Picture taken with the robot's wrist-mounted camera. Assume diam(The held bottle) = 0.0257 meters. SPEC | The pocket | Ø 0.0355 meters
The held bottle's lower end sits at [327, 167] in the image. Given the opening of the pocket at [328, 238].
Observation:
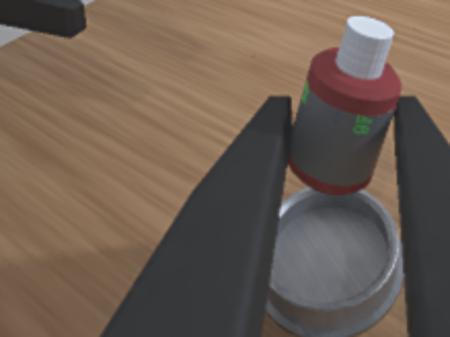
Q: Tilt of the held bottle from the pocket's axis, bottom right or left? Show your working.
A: Bottom at [327, 167]
30 mm back along its center line: [355, 76]
If it were straight, that would be at [324, 84]
The difference has a component of 31.5 px right
At about 3.74 px/mm, that's 31.5 / 3.74 = 8.4 mm
Its rear end leans asin(8.4 / 30) = 16° that way, so its bottom points left
Answer: Left
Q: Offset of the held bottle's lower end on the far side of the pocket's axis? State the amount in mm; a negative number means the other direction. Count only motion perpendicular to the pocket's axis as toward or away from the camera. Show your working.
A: Bottom at [327, 167], pocket at [328, 238]
Gap along the axis ≈ 22.3 mm
Pushed straight in, it lands at [329, 221]
Its miss has a component of 17.6 px away from the camera
Scale that way ≈ 2.96 px/mm
Offset = 17.6 / 2.96 = 5.9 mm
Answer: 5.9
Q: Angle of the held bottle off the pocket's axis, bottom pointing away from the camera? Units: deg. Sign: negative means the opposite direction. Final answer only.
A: -9
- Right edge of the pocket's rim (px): [388, 234]
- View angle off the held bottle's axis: 53 degrees
